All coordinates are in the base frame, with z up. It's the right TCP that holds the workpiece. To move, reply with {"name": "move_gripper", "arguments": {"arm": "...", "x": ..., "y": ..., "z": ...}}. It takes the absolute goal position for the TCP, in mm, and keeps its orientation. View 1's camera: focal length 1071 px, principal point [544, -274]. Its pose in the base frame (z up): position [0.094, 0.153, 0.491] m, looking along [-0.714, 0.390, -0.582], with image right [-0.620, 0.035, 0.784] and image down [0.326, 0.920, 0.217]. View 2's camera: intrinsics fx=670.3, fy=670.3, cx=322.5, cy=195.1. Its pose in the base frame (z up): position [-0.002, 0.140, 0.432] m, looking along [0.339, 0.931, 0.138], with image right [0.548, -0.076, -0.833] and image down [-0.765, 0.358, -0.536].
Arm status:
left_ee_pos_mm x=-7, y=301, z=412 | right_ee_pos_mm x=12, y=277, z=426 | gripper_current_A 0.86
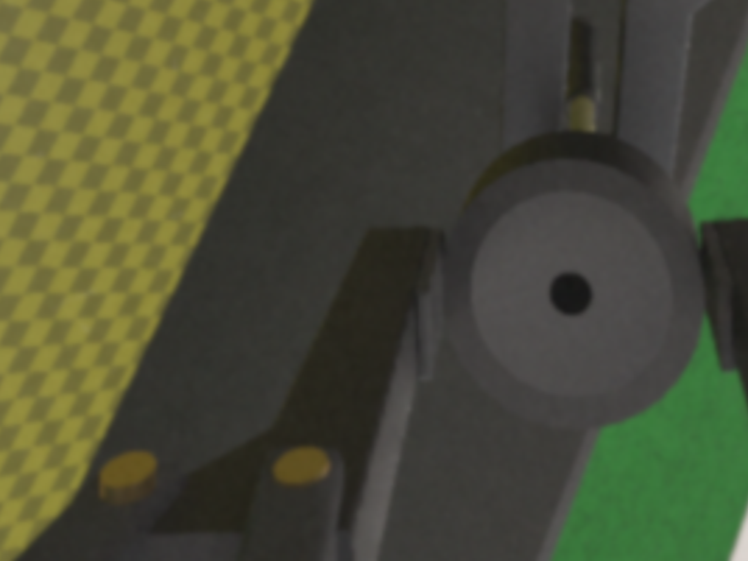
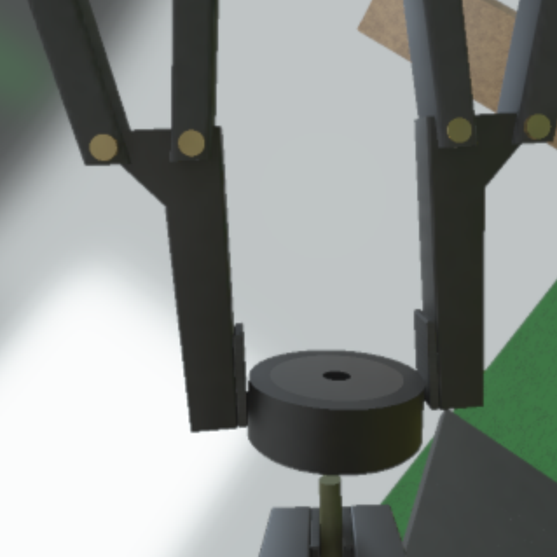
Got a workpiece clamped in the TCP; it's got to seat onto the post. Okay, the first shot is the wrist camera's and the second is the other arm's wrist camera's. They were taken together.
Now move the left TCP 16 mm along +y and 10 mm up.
{"name": "move_gripper", "arguments": {"arm": "left", "x": -7, "y": 317, "z": 422}}
